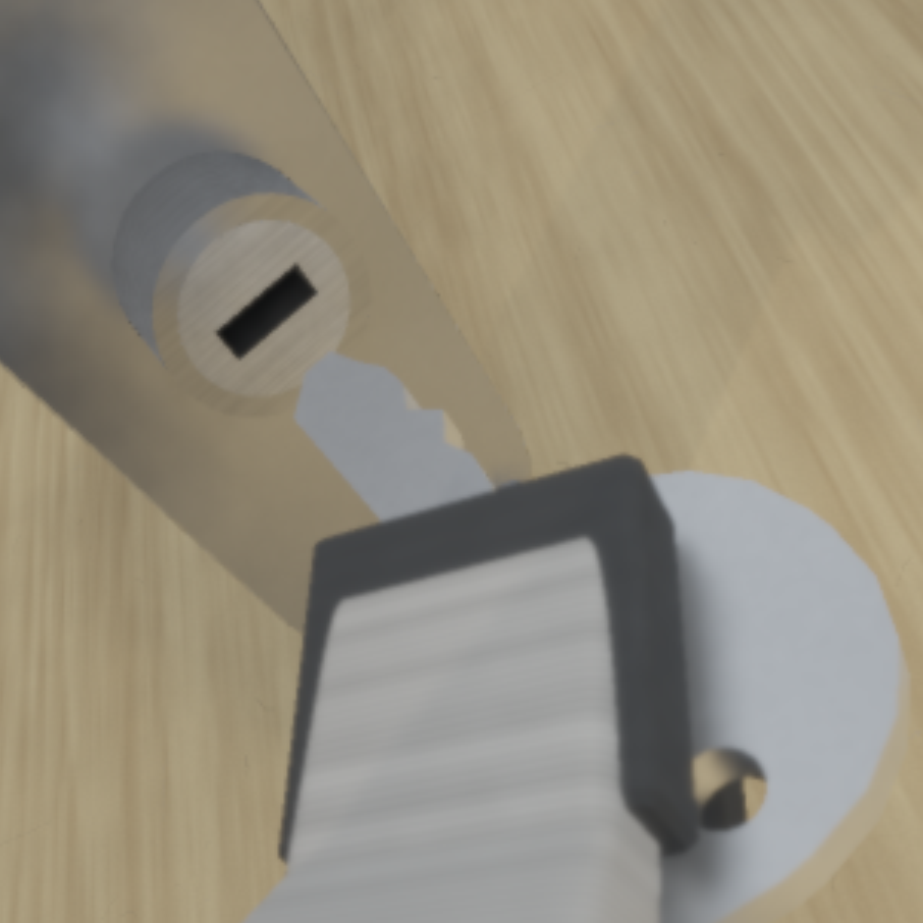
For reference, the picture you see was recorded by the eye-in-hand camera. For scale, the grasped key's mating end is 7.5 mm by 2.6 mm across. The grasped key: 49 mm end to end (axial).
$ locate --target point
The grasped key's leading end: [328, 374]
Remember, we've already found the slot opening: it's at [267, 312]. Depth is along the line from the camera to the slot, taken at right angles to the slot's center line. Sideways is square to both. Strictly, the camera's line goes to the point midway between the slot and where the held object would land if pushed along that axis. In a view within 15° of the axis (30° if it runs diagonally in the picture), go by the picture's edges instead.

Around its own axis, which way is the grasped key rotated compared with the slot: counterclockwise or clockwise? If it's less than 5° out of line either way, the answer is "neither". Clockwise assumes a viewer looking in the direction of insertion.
neither
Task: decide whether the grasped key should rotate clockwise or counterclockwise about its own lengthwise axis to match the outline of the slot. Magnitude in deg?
clockwise, 1.1°
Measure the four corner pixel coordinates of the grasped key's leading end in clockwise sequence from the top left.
[305, 372], [330, 351], [350, 376], [325, 397]
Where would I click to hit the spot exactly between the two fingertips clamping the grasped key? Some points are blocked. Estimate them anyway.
[531, 583]
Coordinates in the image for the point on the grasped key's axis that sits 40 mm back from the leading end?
[675, 743]
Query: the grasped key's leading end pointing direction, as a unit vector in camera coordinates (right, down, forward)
[-0.52, -0.60, 0.60]
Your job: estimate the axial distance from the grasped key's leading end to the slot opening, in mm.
10.9 mm
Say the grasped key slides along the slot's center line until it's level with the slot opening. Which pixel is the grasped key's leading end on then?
[267, 312]
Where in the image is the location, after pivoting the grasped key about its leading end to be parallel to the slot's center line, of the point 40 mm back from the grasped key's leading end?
[681, 737]
